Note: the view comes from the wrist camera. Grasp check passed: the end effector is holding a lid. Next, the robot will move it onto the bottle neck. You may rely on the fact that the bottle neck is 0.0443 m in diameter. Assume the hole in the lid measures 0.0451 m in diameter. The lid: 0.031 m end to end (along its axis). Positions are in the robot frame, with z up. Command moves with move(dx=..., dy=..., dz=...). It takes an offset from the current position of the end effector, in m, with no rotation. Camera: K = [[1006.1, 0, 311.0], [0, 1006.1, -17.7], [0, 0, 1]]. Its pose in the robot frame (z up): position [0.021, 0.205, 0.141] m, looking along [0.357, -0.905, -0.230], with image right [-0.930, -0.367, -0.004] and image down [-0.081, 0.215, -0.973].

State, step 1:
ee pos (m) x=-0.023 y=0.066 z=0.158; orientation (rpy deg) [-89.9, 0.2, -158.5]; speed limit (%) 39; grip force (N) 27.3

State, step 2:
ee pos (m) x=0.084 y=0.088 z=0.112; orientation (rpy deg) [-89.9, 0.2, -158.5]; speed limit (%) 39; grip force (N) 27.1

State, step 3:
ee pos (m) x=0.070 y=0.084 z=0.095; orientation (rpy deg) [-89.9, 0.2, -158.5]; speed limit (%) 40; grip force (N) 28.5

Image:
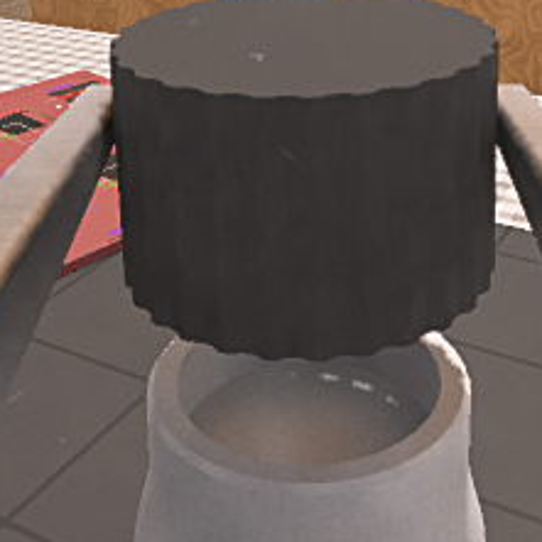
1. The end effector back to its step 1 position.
move(dx=-0.093, dy=-0.018, dz=0.063)
